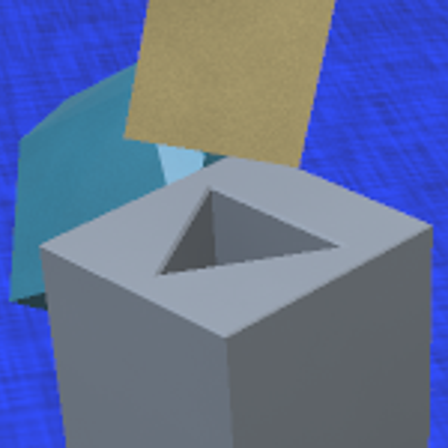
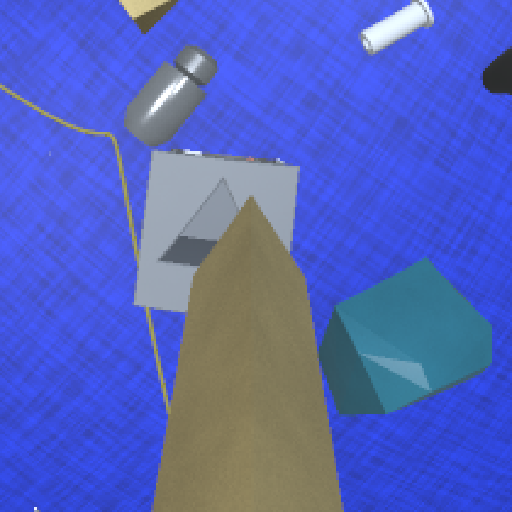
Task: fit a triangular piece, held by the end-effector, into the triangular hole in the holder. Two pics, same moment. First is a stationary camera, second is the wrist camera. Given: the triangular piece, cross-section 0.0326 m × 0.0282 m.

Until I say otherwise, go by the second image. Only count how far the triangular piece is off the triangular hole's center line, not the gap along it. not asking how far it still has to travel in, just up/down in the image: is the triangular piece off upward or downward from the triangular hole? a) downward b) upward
a

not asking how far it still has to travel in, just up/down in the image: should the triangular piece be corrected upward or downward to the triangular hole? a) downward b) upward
b

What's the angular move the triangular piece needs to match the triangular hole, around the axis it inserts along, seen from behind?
5.3 degrees clockwise

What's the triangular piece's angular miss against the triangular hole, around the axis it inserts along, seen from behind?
5.3 degrees counterclockwise

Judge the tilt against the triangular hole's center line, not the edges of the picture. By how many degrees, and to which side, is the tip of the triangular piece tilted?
1.8° to the right

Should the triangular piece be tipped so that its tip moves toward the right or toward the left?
Its tip should move toward the left.

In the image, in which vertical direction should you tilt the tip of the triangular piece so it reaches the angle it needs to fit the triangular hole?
Down

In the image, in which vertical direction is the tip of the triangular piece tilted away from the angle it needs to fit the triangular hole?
Up
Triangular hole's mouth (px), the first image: (237, 233)
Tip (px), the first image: (194, 139)
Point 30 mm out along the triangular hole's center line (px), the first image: (228, 70)
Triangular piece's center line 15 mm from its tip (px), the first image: (211, 52)
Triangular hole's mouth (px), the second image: (216, 239)
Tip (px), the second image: (249, 251)
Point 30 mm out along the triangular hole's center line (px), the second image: (213, 255)
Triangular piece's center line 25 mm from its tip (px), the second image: (249, 300)
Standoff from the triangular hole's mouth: 14 mm
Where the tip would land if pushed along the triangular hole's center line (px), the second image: (248, 243)
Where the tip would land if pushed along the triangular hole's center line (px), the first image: (200, 215)
